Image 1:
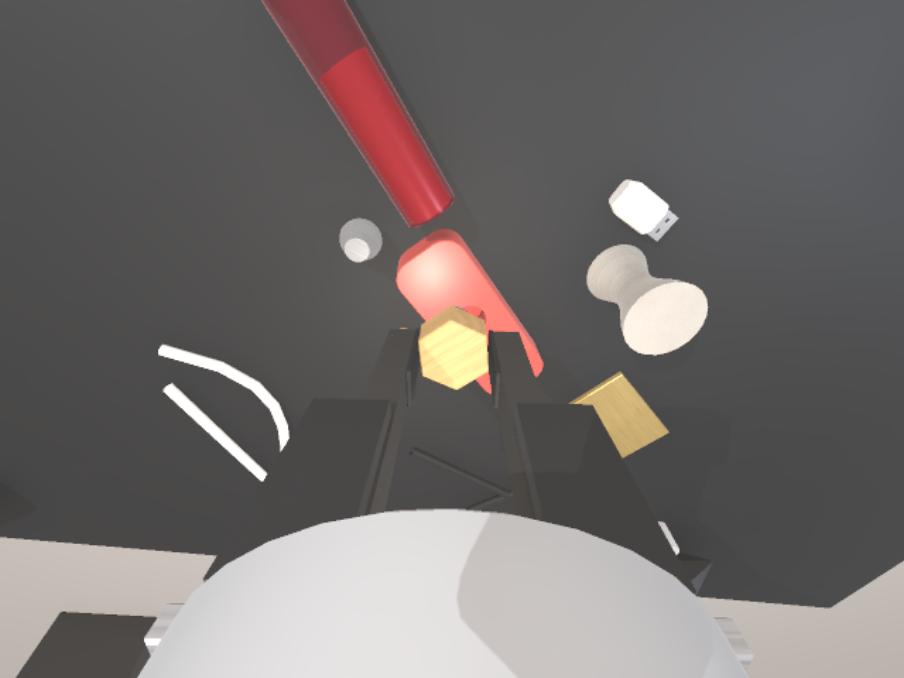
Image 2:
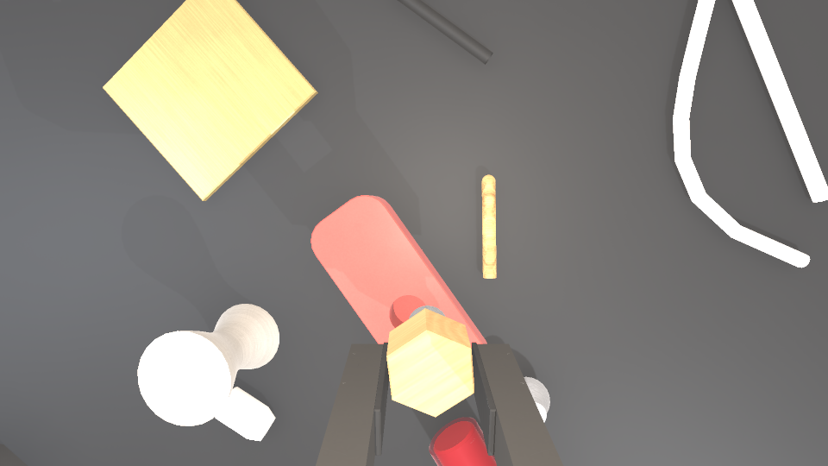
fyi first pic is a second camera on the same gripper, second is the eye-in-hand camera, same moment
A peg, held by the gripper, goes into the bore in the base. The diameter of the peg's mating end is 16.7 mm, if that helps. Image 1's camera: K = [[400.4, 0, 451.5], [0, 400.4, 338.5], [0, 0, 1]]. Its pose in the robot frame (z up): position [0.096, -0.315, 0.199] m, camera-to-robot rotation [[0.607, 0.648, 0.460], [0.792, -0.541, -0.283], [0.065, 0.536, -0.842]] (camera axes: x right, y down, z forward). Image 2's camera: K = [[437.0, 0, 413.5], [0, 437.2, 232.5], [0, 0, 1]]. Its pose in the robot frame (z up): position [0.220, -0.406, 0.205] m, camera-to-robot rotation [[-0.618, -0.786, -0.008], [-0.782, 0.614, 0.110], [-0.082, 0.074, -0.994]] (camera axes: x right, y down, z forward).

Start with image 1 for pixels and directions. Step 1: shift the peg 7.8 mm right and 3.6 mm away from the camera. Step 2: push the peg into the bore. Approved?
No. Swing the peg's back end 3 deg right and 9 deg away from the camera, pivoting on its tip. Then make that move, and push it straight in.
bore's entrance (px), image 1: (470, 320)
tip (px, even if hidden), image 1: (454, 320)
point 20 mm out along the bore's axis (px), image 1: (474, 341)
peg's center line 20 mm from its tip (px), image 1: (454, 335)
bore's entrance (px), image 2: (408, 314)
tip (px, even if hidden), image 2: (427, 321)
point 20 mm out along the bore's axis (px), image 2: (403, 327)
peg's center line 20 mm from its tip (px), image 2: (428, 344)
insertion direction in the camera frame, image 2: [0.08, -0.07, 0.99]
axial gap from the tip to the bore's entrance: 3.4 mm
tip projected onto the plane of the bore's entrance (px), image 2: (427, 319)
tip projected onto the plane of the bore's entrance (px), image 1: (454, 317)
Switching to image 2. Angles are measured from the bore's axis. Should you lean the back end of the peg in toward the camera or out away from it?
toward
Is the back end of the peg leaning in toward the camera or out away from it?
away
